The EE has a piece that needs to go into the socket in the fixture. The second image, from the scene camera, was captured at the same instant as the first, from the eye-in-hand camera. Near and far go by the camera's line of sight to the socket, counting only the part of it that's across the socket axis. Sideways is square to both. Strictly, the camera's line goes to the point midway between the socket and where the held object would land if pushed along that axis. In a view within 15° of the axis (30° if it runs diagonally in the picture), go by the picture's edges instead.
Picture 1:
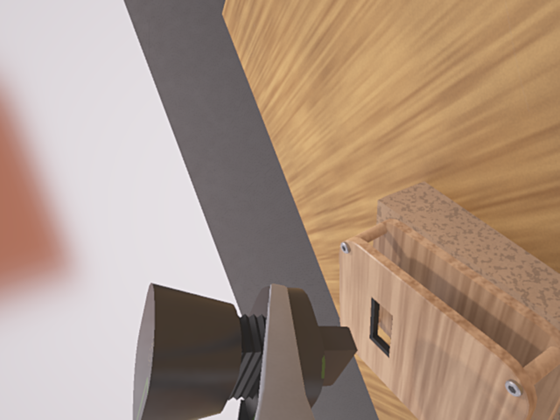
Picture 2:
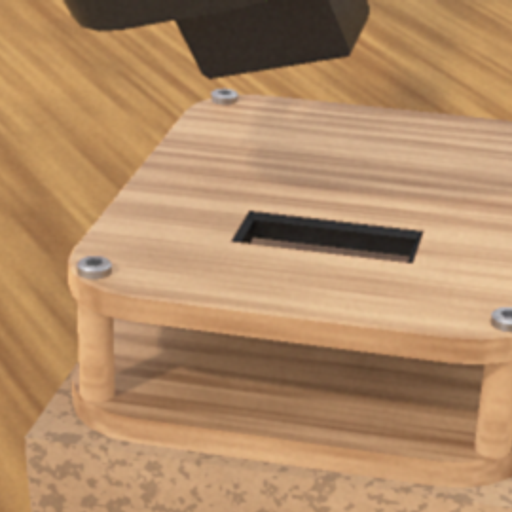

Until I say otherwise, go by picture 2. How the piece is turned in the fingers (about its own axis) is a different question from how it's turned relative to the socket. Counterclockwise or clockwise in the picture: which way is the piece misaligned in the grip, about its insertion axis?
clockwise

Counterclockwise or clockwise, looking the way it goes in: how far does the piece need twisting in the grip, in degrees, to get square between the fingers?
counterclockwise, 17 degrees

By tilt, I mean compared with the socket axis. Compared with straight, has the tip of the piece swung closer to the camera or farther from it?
farther

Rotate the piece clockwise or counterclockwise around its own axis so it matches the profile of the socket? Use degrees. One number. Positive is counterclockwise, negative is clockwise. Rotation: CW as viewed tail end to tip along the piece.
11

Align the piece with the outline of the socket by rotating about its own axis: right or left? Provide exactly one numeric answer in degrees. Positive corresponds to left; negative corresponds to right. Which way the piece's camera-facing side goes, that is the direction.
-11

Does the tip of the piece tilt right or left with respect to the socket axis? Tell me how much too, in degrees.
right, 24°

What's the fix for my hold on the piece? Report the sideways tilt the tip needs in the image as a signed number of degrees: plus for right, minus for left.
-24°

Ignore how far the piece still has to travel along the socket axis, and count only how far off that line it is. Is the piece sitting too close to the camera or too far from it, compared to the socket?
Too far

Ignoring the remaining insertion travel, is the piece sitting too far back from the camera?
Yes.
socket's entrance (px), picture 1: [380, 328]
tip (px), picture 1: [341, 356]
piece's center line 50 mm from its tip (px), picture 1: [207, 358]
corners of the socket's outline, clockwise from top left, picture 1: [372, 299], [391, 316], [387, 355], [370, 338]
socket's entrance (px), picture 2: [328, 236]
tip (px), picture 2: [287, 48]
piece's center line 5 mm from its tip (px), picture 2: [274, 19]
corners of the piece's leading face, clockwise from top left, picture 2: [230, 41], [368, 17], [349, 56], [209, 79]
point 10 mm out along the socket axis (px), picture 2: [332, 171]
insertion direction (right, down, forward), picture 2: [-0.03, 0.85, 0.52]
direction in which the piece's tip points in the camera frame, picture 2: [0.39, 0.66, 0.64]
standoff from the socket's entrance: 25.1 mm
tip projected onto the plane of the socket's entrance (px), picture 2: [280, 213]
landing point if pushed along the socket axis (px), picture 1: [392, 324]
